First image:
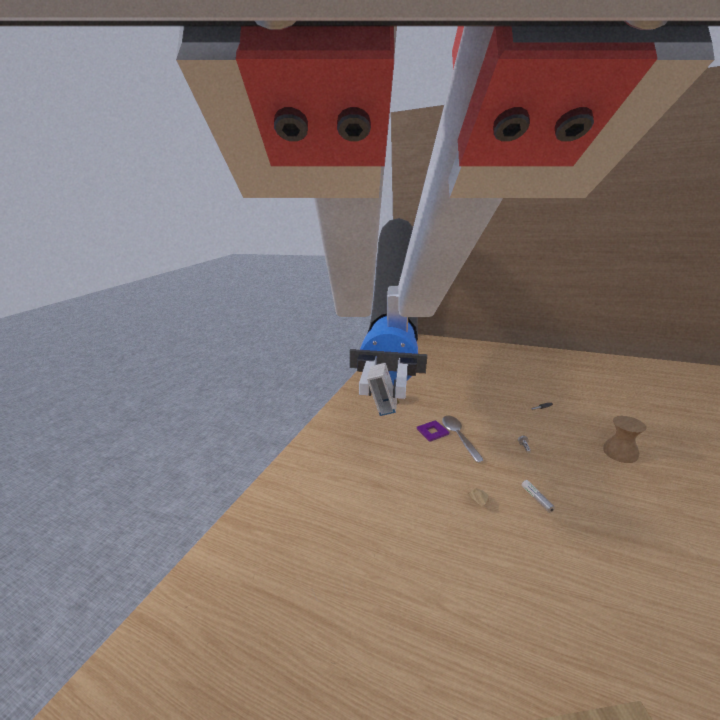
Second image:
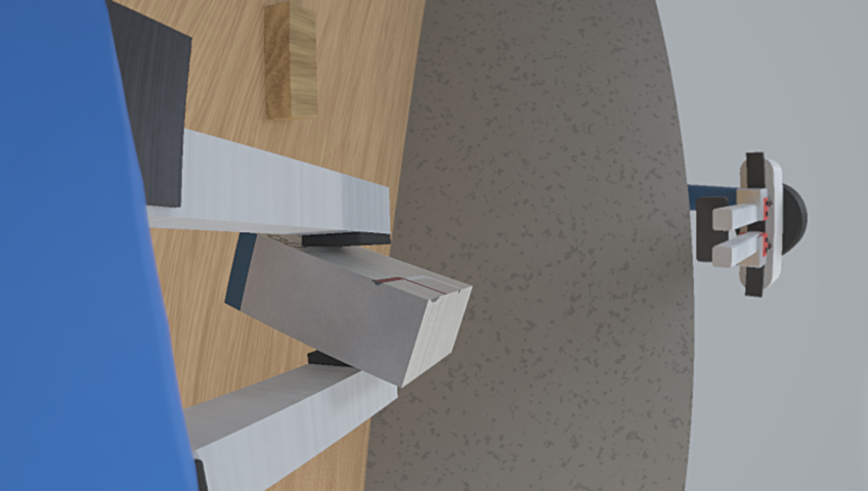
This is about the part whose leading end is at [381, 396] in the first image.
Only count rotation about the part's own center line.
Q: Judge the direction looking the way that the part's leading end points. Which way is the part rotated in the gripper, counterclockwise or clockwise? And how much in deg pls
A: 20° clockwise
